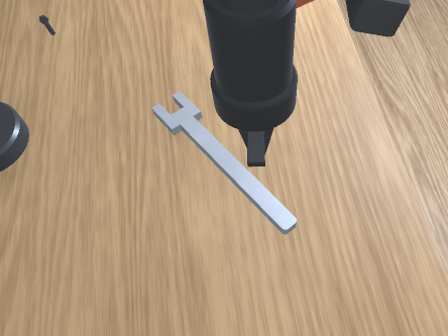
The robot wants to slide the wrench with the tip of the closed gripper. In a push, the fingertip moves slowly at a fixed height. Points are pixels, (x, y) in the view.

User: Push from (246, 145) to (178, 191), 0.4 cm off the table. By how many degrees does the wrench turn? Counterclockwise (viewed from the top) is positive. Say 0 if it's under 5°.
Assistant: -40
